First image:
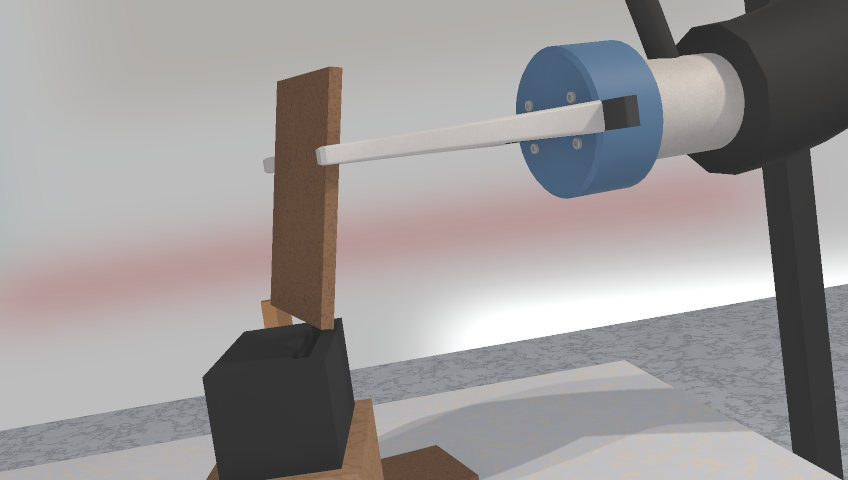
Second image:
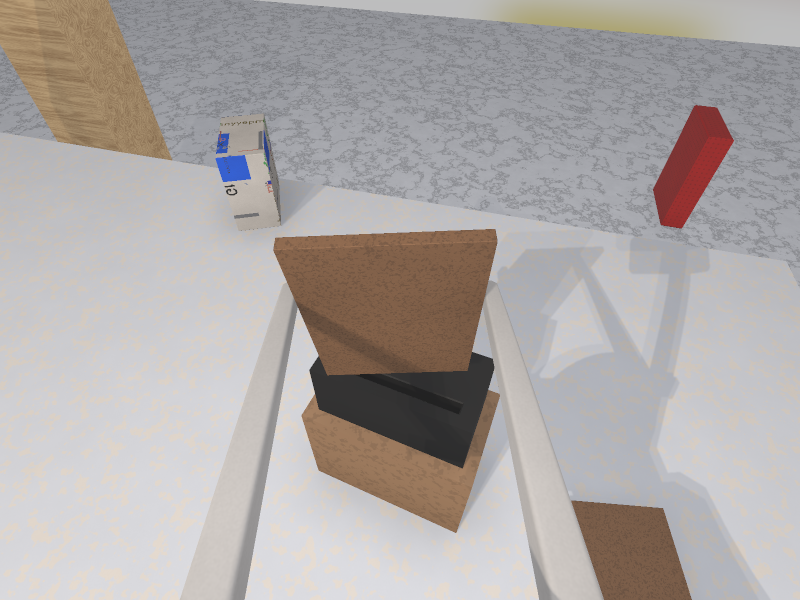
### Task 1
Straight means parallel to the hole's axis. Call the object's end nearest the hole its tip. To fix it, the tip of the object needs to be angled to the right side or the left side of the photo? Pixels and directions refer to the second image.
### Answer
It needs to be angled to the left side.
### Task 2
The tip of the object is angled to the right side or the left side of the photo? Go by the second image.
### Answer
It is angled to the right side.
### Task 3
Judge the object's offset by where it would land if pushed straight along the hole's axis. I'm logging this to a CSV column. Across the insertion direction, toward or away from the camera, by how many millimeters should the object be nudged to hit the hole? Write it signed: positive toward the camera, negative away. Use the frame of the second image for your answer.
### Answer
2.4
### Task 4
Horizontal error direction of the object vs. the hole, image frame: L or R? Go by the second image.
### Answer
R
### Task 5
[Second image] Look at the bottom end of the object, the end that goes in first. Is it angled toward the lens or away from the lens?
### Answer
away
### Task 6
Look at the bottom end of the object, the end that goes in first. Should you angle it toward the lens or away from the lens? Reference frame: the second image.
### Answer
toward
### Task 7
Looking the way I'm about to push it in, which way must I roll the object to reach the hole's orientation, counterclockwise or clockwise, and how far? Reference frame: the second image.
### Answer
Clockwise, 24°.
